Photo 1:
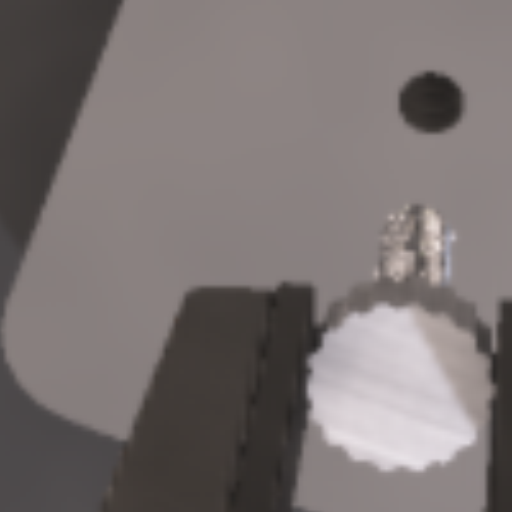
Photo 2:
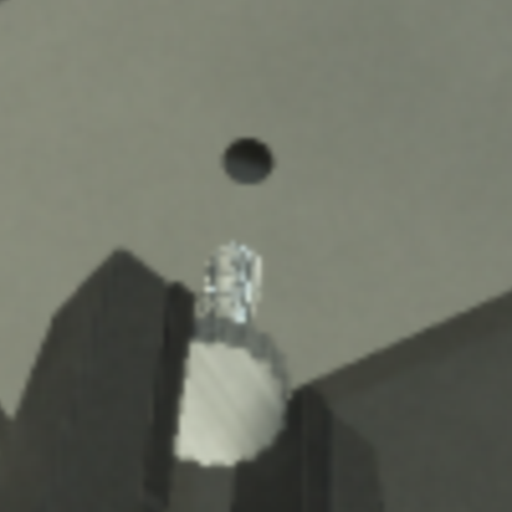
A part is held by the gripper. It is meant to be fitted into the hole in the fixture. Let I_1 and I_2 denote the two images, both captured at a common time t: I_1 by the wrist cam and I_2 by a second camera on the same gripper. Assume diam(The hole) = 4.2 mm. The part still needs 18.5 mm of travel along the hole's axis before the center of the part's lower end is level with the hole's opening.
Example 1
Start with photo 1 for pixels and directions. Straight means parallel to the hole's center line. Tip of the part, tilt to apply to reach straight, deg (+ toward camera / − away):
2.1°

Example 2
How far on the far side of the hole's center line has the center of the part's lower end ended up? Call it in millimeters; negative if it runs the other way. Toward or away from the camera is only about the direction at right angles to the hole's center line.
0

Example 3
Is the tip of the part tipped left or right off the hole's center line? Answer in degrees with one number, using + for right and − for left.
0.0
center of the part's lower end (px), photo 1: [417, 235]
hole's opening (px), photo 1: [431, 103]
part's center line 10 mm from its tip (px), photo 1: [408, 314]
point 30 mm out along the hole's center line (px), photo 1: [405, 332]
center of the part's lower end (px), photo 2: [235, 265]
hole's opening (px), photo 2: [247, 161]
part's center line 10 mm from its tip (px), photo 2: [224, 337]
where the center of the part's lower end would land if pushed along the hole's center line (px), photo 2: [248, 160]
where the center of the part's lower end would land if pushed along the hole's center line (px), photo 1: [432, 104]
